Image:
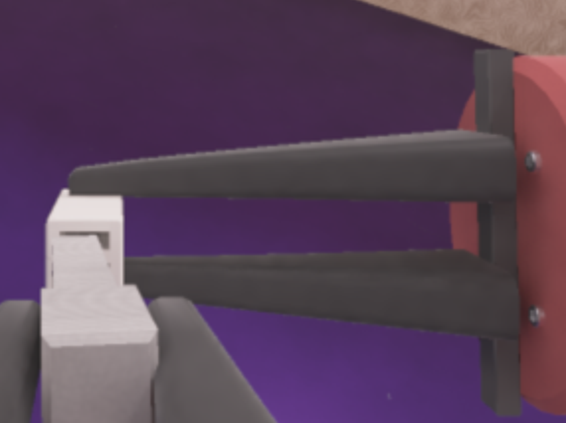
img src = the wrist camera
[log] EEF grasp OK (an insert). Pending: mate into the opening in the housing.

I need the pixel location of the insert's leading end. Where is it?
[74, 258]

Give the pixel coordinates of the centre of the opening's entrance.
[84, 256]

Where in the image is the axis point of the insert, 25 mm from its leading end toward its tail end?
[79, 286]

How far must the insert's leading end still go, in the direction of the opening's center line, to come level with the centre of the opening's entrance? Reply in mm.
Hard to tell from nearly end-on: probably 0 to 11 mm. A side view would settle it.

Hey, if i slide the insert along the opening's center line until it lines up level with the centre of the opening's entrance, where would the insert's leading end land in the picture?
[74, 256]

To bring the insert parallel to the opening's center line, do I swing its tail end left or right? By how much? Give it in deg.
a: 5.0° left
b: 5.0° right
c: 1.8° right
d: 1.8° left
a

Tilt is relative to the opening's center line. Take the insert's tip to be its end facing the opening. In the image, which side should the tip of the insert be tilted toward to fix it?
Right

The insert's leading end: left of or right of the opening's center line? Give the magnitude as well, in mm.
2.0 mm left

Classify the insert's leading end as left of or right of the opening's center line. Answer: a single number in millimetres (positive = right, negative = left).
-2.0

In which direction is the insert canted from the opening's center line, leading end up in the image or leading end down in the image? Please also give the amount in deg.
1.7° down

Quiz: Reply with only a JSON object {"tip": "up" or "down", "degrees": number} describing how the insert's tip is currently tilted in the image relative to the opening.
{"tip": "down", "degrees": 1.7}
